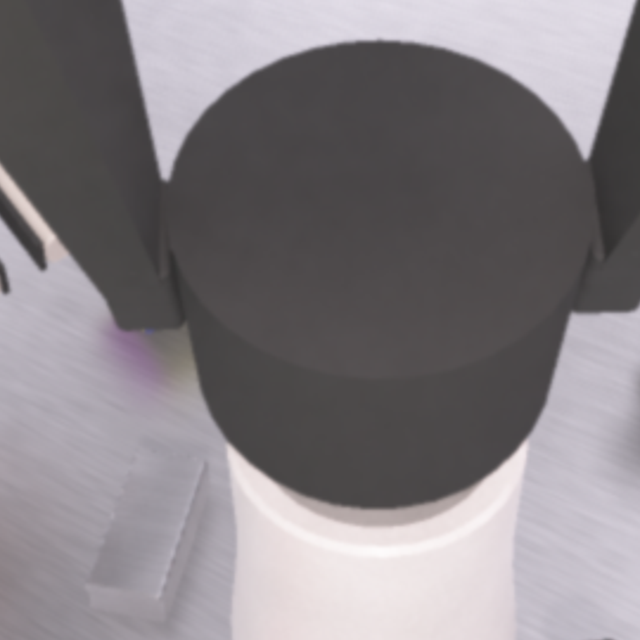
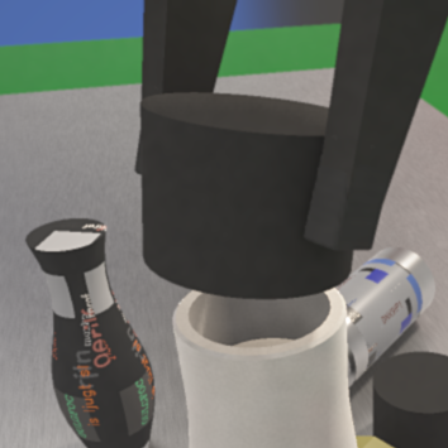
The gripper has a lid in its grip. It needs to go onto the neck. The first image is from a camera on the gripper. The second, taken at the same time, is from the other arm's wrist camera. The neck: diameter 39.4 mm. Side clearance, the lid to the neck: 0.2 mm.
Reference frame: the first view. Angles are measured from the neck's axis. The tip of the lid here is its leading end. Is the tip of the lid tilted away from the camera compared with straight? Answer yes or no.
yes
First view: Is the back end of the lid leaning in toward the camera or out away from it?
toward
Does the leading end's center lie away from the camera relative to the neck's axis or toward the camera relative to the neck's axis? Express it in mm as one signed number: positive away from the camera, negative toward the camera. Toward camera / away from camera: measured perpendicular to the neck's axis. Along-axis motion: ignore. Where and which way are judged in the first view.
1.8
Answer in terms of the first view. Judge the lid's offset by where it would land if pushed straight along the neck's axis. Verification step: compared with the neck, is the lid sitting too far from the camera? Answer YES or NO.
YES
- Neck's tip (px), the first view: (374, 422)
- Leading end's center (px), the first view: (372, 344)
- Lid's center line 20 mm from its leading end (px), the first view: (374, 252)
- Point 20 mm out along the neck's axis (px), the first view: (376, 318)
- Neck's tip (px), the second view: (260, 308)
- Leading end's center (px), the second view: (249, 259)
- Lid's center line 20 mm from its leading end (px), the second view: (254, 166)
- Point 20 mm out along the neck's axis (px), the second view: (252, 227)
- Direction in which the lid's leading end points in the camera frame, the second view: [-0.11, 0.89, 0.44]
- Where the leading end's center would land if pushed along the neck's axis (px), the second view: (255, 311)
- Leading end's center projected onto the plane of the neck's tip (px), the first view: (371, 411)
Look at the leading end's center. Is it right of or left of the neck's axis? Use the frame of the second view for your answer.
Left
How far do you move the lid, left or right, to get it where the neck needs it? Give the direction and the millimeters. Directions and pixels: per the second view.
1.2 mm right
